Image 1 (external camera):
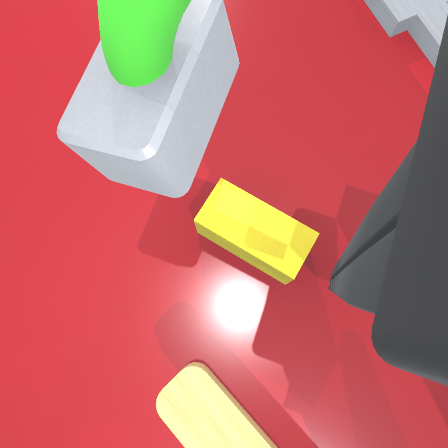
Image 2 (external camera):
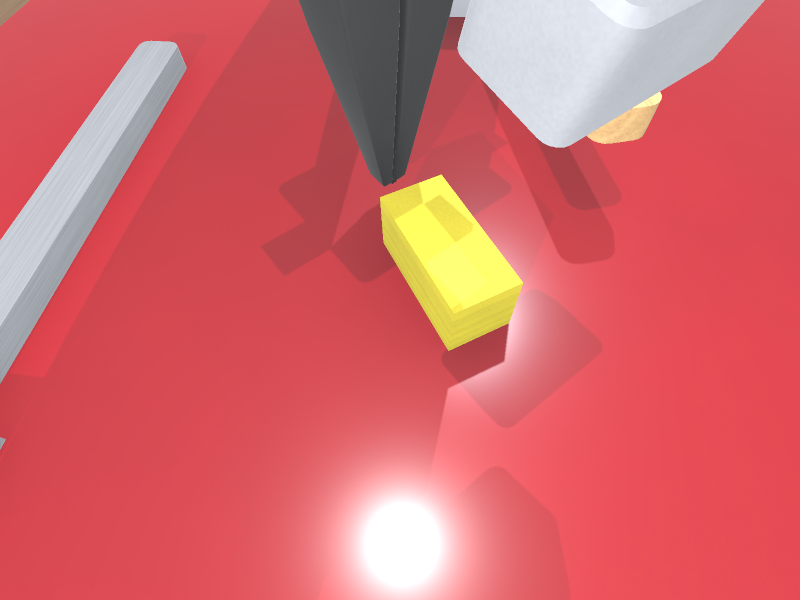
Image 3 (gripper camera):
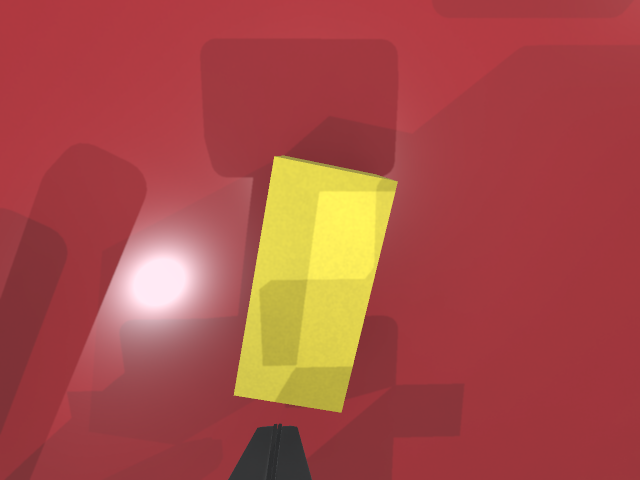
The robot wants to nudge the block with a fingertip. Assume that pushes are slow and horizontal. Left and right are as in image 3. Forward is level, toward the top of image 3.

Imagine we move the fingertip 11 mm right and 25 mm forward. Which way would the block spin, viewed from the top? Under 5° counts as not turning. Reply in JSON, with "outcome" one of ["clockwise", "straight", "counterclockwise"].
{"outcome": "counterclockwise"}

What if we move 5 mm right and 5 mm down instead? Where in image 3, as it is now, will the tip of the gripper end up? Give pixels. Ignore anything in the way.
(297, 424)
